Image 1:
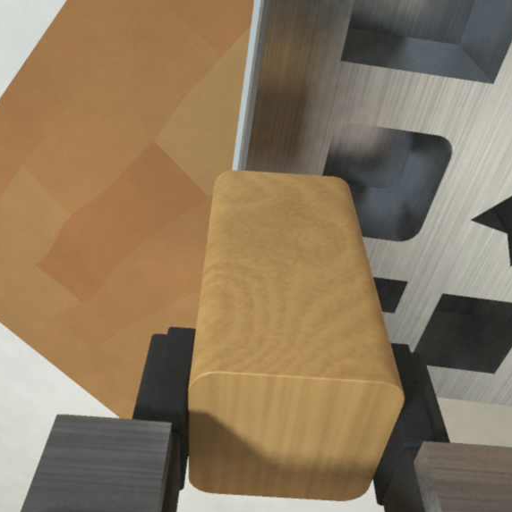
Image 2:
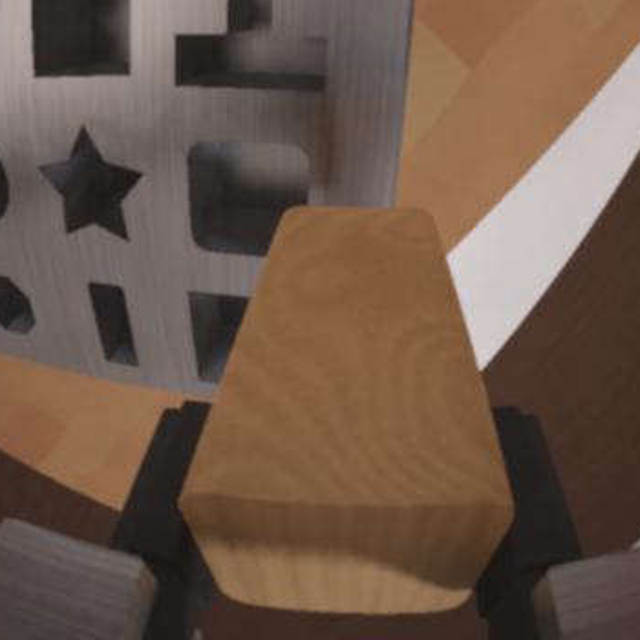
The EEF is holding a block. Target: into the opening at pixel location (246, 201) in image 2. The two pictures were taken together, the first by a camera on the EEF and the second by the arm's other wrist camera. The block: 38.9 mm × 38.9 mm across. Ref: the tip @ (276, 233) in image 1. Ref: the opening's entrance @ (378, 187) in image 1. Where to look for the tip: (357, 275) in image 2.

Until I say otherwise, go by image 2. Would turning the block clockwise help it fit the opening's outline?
Yes.
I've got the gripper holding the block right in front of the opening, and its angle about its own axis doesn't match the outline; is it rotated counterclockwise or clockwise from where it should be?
It's rotated 4° counterclockwise from where it should be.
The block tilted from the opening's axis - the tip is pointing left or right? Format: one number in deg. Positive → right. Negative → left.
1
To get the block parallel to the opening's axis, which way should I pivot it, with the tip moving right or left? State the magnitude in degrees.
1° left
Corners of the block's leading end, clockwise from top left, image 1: (214, 168), (353, 177), (329, 288), (210, 281)
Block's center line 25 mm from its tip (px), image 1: (278, 282)
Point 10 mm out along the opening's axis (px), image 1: (382, 200)
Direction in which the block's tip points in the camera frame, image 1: [0.03, -0.68, 0.73]
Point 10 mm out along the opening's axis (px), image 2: (240, 213)
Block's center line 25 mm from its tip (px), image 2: (355, 335)
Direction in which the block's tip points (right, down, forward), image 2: [0.07, -0.38, 0.92]
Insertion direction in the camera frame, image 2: [0.05, -0.37, 0.93]
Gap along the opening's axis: 42 mm
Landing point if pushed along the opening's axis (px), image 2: (357, 211)
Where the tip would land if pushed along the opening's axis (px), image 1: (275, 170)
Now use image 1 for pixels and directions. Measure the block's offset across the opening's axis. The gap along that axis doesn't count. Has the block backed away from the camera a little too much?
No
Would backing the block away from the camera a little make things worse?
No
